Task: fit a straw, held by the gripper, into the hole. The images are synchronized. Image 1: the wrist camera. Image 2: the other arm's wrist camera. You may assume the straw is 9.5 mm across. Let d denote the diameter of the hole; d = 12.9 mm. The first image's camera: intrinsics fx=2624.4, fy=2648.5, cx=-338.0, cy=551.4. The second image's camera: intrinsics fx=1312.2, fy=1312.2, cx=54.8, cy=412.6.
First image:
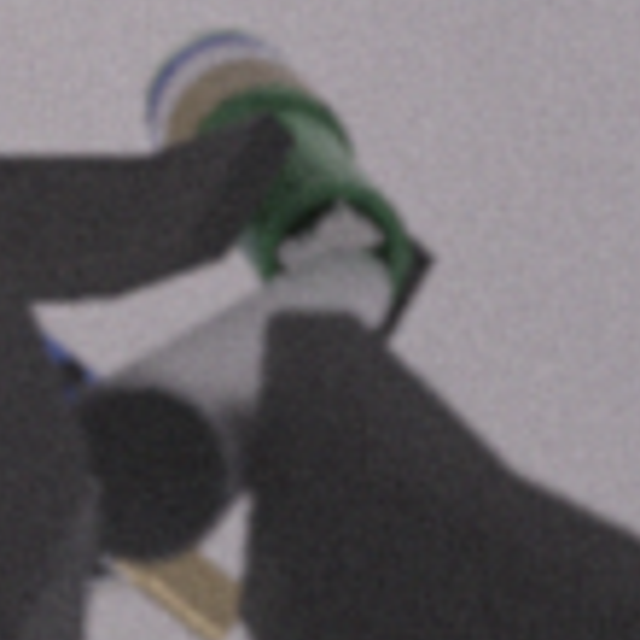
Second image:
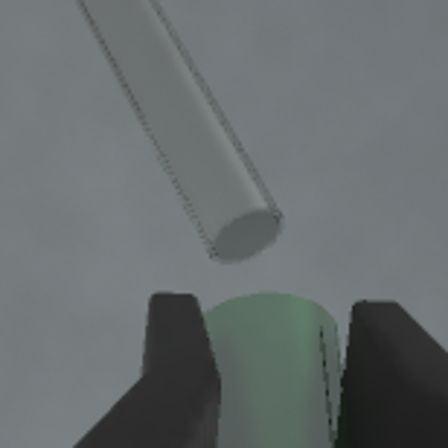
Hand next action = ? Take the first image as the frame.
Tilt the straw's back end 17° to the right and 13° toward the bottom of the picture, pivoting on its tip. Shift the straw 2.0 mm to the right. Then slide it straight in.
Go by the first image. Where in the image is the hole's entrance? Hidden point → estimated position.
(334, 255)
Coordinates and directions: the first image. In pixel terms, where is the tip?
(342, 293)
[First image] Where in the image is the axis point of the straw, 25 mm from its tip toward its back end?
(325, 308)
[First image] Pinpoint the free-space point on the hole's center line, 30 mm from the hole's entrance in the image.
(399, 342)
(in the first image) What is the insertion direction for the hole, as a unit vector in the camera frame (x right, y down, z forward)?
[0.02, -0.38, 0.92]
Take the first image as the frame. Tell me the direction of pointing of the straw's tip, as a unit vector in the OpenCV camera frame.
[0.31, -0.15, 0.94]
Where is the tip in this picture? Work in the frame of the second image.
(246, 236)
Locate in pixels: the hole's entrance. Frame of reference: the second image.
(263, 338)
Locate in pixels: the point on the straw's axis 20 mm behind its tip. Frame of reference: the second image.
(180, 117)
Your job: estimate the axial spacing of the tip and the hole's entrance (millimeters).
13.4
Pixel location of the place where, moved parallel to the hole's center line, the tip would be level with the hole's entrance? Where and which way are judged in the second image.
(252, 330)
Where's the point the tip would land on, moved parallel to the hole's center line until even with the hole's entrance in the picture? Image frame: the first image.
(315, 257)
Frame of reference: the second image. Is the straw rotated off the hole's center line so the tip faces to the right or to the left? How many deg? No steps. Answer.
21° right
